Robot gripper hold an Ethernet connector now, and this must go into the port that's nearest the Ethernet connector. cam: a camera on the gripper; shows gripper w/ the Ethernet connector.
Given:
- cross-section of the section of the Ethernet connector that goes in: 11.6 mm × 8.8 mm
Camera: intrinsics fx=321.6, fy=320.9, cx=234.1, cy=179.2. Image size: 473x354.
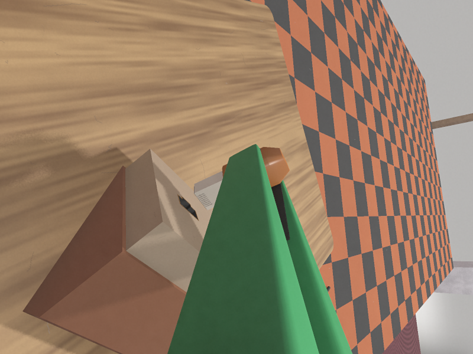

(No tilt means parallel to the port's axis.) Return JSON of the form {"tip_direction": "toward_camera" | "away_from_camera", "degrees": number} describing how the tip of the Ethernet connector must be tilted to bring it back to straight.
{"tip_direction": "toward_camera", "degrees": 8.2}
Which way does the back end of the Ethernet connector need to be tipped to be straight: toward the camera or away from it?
The back end needs to be tipped away from the camera.
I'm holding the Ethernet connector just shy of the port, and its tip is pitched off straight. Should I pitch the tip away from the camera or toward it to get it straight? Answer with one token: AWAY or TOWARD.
TOWARD
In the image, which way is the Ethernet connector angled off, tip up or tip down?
Tip up
